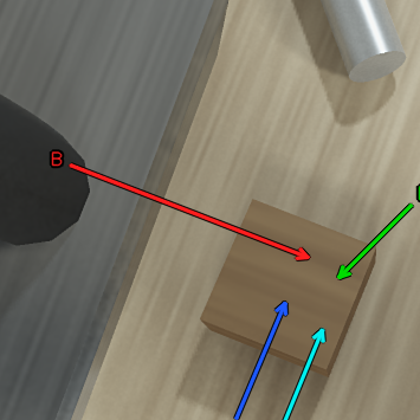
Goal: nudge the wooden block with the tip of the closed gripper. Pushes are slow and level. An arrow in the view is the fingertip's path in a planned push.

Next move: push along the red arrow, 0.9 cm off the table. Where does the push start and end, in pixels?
From (71, 165) to (307, 257)

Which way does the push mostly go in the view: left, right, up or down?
right

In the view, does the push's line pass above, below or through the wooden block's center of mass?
Above it

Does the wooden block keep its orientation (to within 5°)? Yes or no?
No
